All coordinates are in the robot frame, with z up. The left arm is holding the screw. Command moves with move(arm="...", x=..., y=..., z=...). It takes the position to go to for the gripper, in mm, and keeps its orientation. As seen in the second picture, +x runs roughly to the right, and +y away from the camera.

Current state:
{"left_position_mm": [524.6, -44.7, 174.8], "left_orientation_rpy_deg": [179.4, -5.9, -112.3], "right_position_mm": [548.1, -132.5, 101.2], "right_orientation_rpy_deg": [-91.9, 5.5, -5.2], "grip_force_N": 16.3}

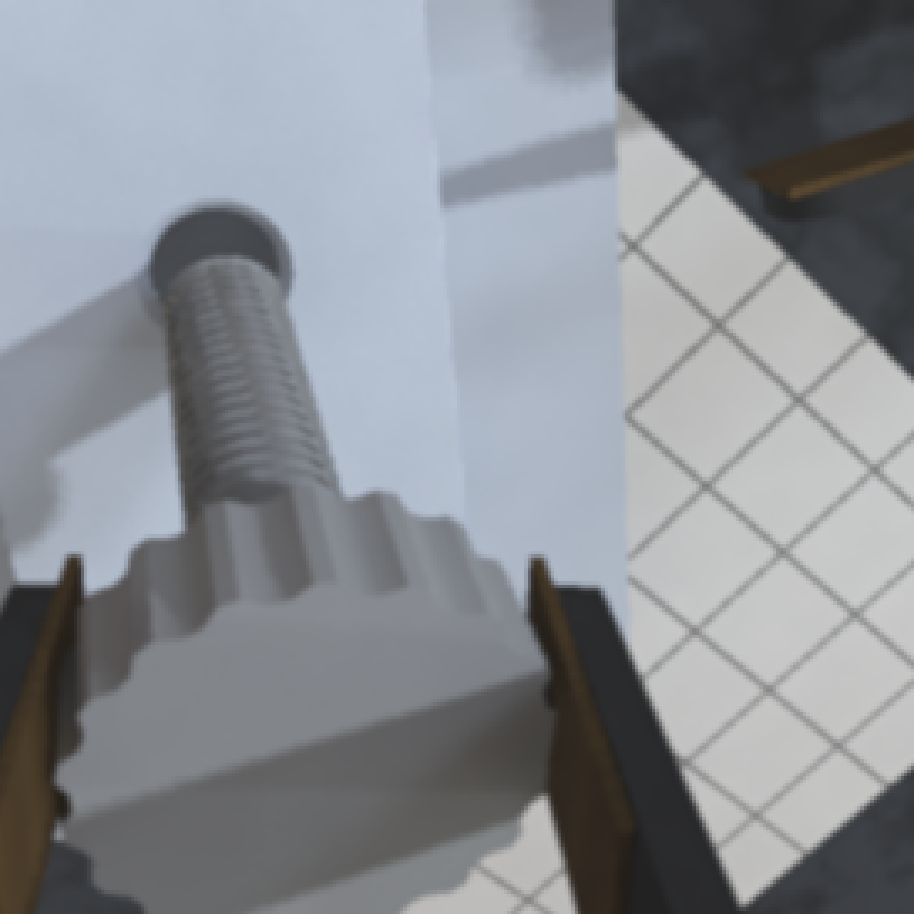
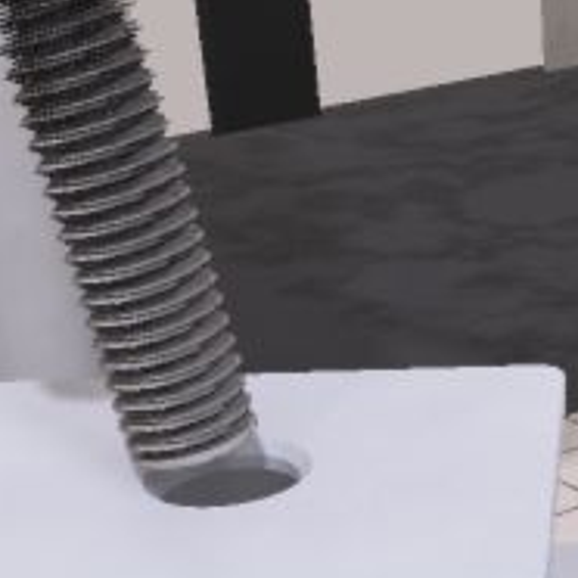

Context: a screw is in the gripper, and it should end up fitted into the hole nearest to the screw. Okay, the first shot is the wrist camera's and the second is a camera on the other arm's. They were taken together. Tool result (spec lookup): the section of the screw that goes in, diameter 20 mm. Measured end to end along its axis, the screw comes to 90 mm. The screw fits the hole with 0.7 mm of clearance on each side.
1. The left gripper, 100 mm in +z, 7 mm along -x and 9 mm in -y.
move(arm="left", x=517.6, y=-53.7, z=274.8)
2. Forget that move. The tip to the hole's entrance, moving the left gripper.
move(arm="left", x=528.7, y=-45.2, z=169.9)
